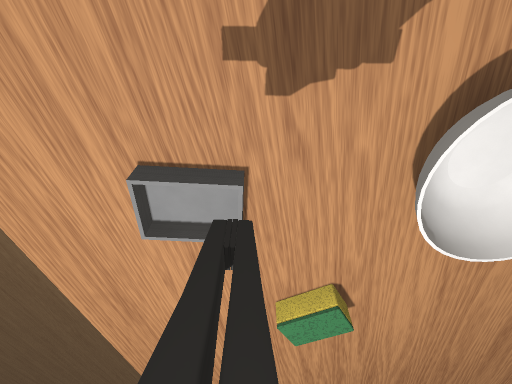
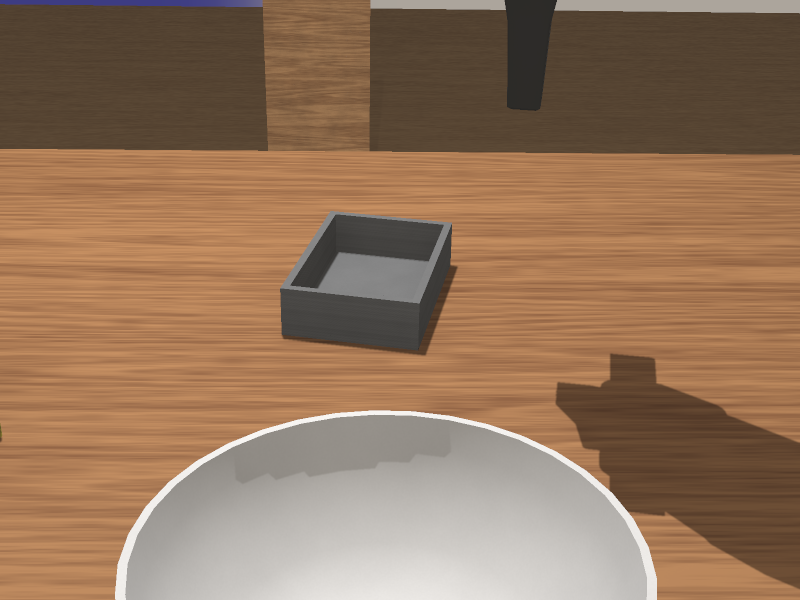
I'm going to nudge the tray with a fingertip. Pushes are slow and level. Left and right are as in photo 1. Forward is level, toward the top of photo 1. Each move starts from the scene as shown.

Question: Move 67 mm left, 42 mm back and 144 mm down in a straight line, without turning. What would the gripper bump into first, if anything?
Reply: The tray

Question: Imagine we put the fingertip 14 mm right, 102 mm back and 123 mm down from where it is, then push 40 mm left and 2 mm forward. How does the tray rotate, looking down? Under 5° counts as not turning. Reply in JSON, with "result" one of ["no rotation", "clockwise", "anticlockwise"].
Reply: {"result": "clockwise"}

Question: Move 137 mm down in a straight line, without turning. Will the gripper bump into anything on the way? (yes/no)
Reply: yes

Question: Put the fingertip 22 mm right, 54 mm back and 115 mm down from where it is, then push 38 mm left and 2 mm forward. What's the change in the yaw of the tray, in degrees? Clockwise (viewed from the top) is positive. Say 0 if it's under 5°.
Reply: -9

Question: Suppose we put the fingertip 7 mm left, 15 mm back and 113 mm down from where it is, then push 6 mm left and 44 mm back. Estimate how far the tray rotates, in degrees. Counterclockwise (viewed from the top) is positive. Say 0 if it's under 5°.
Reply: -16

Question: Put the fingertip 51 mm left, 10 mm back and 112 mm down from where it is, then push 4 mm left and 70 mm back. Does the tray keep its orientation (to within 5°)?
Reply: Yes.

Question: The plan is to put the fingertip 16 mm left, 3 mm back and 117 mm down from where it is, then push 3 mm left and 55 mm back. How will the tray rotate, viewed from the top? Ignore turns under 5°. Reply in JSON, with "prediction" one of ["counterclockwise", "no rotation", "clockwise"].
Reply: {"prediction": "clockwise"}

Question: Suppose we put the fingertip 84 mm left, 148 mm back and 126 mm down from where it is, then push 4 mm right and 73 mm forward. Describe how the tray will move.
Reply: It slides, and turns clockwise by about 30° (seen from above).

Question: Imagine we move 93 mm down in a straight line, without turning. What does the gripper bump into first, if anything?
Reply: Nothing

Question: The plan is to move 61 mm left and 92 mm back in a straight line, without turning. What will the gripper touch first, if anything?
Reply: Nothing
